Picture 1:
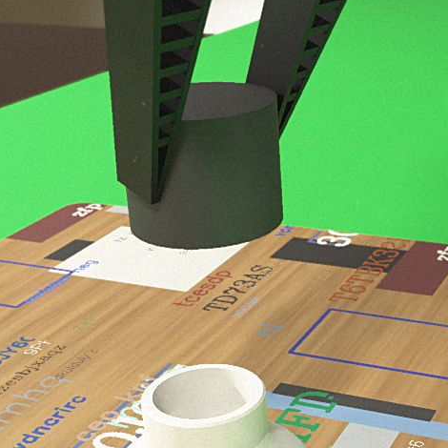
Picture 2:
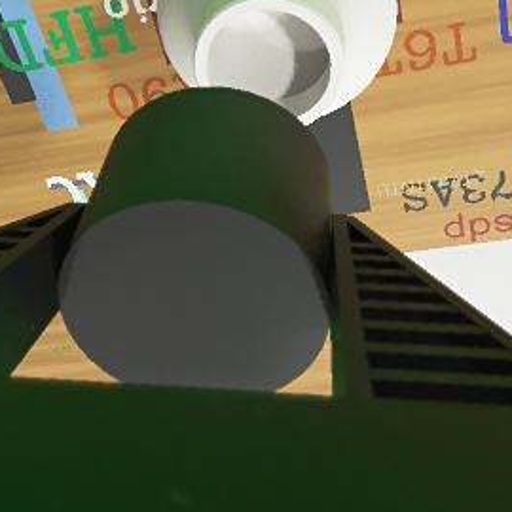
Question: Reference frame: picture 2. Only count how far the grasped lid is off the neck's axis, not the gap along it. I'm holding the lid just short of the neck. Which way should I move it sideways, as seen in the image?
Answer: Right.
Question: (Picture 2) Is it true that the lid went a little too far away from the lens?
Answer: No
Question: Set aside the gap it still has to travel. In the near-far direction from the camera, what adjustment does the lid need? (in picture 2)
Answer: Move it farther from the camera.
